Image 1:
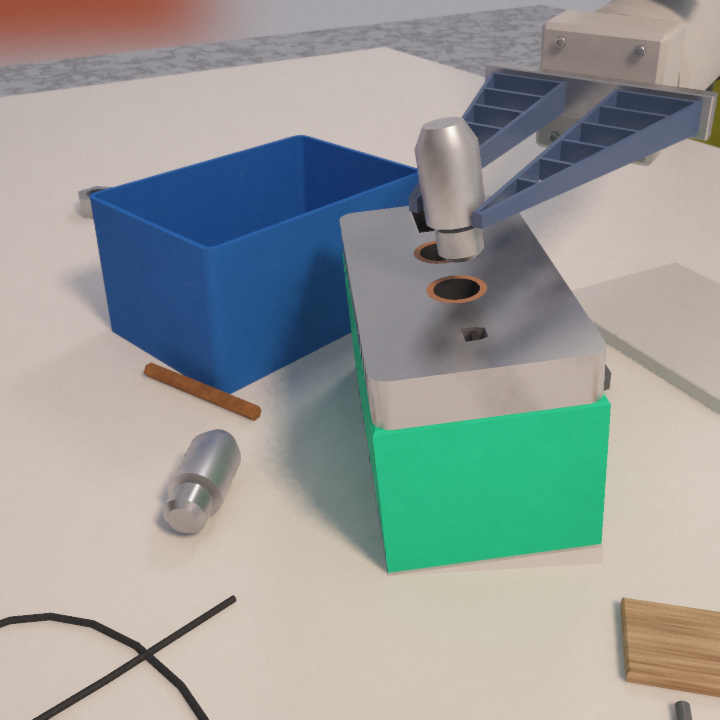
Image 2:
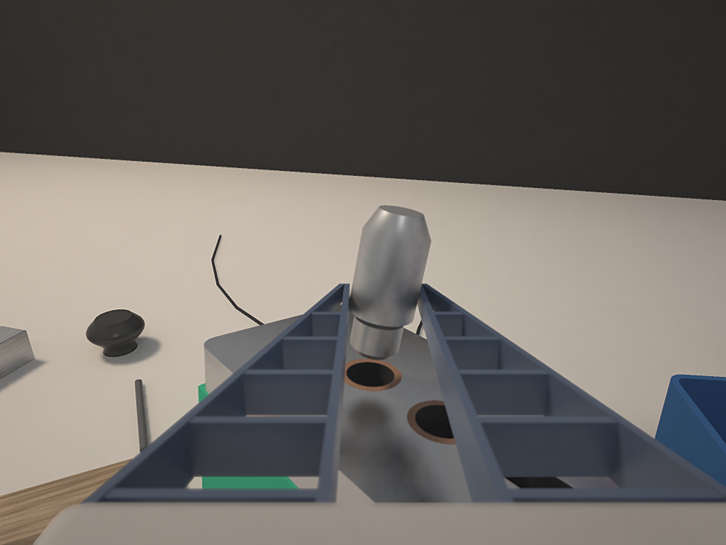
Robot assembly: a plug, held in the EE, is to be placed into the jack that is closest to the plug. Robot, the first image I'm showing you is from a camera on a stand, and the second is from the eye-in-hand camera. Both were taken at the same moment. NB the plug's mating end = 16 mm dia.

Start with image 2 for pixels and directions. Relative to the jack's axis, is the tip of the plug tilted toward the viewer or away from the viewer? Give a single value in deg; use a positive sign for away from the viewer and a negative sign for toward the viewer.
-1
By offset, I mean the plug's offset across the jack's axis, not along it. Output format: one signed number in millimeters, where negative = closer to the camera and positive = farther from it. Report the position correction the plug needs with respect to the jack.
4.4
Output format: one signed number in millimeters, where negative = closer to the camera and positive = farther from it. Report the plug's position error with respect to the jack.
-4.4
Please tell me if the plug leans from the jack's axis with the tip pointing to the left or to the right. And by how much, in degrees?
6 degrees left
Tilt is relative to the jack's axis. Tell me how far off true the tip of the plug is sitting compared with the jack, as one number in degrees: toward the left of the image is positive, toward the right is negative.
6°
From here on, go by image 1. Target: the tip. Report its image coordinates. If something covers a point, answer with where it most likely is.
(461, 255)
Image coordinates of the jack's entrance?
(456, 288)
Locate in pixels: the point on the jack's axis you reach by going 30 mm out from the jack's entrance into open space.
(453, 208)
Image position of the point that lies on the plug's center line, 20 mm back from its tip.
(454, 201)
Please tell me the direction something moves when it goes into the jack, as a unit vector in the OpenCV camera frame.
[0.10, 0.85, 0.52]
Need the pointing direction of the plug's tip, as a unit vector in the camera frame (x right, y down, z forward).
[0.19, 0.86, 0.47]
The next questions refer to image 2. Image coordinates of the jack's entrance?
(370, 374)
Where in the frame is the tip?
(372, 351)
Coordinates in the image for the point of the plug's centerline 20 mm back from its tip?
(384, 294)
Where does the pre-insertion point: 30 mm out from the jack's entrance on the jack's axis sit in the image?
(377, 291)
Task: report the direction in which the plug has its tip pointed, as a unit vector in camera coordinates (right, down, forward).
[-0.18, 0.93, 0.31]
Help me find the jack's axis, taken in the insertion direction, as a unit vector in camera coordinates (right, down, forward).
[-0.07, 0.95, 0.32]
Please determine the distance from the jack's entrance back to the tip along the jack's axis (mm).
10.9
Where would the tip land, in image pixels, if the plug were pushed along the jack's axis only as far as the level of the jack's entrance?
(370, 380)
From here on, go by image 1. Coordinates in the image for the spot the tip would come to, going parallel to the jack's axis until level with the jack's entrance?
(463, 283)
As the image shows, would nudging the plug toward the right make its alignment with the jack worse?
Yes
